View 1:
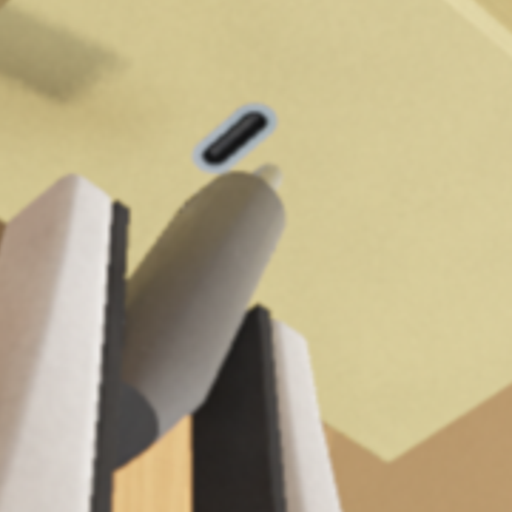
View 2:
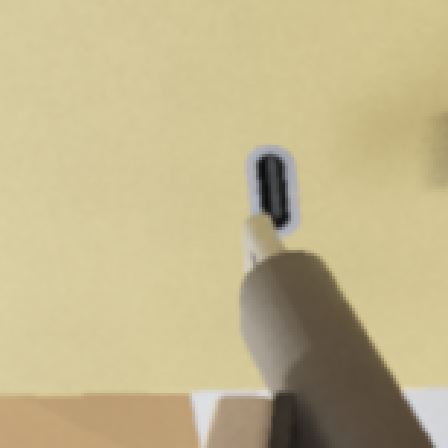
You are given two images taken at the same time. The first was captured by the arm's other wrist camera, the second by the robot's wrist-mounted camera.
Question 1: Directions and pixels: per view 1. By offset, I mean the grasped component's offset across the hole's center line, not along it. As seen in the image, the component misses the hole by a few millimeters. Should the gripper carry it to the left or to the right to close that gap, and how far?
To the left, 1 mm
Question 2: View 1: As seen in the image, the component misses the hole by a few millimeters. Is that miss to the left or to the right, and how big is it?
To the right, 1 mm
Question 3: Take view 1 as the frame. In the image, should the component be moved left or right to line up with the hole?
Left
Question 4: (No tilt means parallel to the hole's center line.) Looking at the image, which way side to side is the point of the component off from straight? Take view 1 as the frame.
Right
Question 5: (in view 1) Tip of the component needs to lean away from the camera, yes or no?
No
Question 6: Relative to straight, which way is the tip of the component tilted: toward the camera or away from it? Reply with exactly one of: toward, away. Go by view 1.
away
